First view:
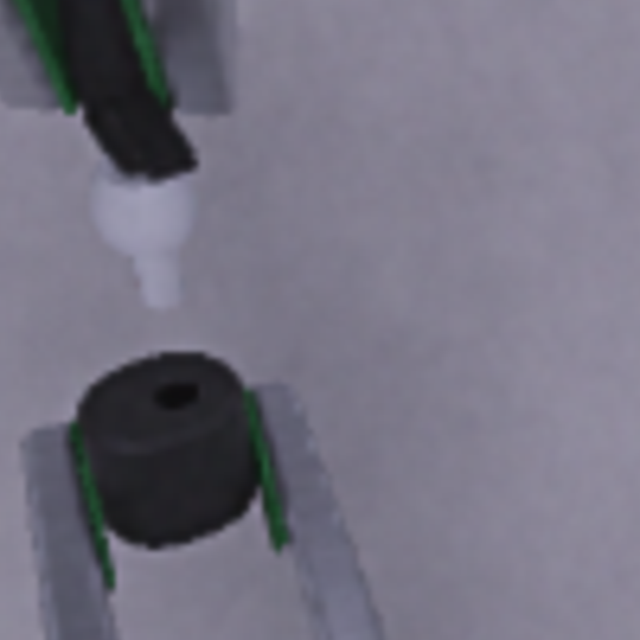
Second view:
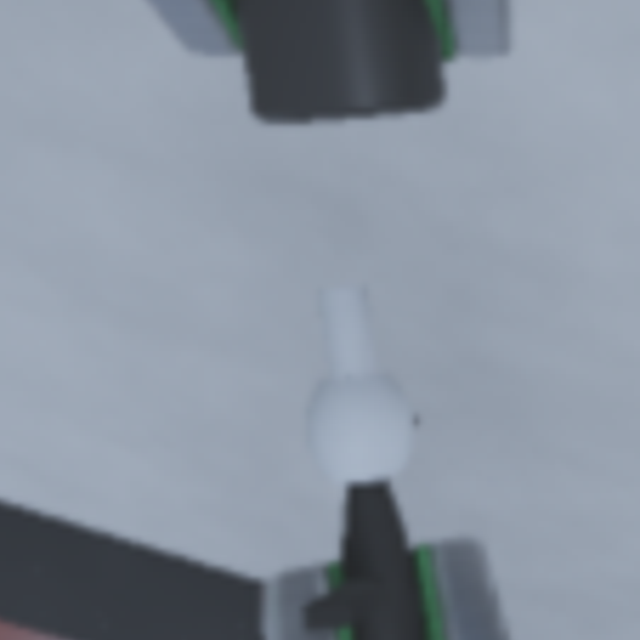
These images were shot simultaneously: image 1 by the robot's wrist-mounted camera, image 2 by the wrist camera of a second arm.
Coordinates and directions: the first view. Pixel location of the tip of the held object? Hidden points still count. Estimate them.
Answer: [164, 293]
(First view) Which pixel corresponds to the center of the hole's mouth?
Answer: [175, 393]
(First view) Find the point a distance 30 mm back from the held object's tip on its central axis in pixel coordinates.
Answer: [113, 64]
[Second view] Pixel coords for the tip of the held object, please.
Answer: [342, 288]
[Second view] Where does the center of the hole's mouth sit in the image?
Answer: [332, 118]
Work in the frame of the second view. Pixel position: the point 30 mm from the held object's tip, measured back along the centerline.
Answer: [381, 598]
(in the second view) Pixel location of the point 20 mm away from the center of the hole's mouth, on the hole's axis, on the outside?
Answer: [360, 321]
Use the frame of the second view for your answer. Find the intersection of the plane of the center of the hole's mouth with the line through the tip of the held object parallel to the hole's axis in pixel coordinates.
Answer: [319, 121]
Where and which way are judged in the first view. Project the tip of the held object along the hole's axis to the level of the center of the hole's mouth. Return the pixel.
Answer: [186, 408]
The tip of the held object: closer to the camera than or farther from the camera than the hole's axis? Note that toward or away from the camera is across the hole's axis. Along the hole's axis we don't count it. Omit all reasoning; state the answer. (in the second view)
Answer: closer
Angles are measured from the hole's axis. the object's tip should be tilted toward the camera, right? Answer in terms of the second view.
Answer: yes
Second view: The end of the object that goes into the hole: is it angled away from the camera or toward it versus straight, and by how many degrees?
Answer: Away from the camera, 12°
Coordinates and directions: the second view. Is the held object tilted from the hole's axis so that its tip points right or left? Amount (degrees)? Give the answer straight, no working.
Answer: right, 1°
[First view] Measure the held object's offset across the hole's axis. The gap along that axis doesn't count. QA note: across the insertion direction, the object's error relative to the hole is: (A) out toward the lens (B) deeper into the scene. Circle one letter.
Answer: A
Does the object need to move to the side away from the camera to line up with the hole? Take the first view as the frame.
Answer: Yes
